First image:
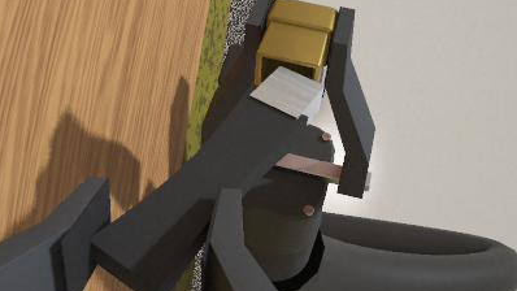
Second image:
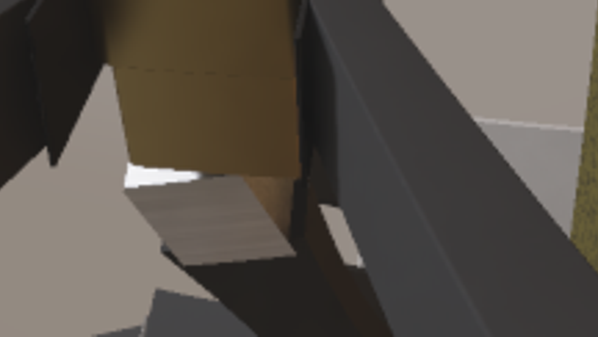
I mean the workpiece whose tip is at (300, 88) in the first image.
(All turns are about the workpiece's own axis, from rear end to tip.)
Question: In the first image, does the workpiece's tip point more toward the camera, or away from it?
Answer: away
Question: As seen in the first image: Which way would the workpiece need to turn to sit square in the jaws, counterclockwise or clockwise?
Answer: counterclockwise
